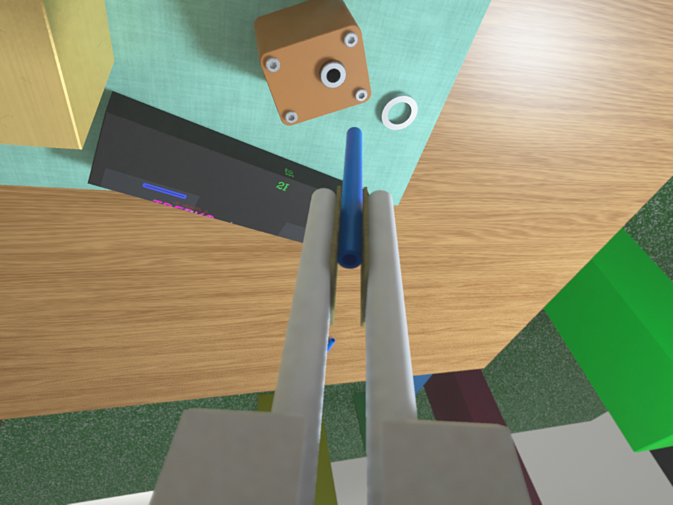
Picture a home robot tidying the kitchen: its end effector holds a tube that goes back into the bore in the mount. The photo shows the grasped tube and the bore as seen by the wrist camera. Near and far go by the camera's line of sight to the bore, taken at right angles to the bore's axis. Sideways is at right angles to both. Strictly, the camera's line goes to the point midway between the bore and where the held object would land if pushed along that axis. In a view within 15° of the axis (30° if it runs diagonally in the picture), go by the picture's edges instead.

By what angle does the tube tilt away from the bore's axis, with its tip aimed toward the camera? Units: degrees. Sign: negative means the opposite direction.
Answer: -15.2
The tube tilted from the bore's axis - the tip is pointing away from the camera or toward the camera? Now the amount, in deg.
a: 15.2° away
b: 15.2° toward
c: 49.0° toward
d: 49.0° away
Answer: a
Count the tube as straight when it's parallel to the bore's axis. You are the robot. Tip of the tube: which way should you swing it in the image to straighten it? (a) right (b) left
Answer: b
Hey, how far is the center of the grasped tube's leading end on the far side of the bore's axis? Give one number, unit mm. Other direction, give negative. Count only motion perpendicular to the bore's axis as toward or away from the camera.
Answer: 3.1
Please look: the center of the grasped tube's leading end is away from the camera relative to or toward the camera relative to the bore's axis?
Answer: away
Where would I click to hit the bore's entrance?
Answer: (333, 75)
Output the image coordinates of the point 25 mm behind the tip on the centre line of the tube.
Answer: (353, 162)
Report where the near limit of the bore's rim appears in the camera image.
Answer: (330, 69)
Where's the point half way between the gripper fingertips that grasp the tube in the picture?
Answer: (351, 214)
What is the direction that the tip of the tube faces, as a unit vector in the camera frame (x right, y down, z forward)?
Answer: [0.05, -0.62, 0.78]
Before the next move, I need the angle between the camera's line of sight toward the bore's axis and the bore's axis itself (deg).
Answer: 27.7°
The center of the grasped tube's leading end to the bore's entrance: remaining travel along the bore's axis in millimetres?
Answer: 44.1 mm
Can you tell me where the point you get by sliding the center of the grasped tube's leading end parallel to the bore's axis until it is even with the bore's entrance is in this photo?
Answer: (333, 82)
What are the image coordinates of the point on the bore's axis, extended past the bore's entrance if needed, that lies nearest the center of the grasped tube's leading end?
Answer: (354, 127)
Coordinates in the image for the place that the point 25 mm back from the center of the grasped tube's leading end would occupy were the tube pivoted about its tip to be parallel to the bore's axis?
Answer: (369, 172)
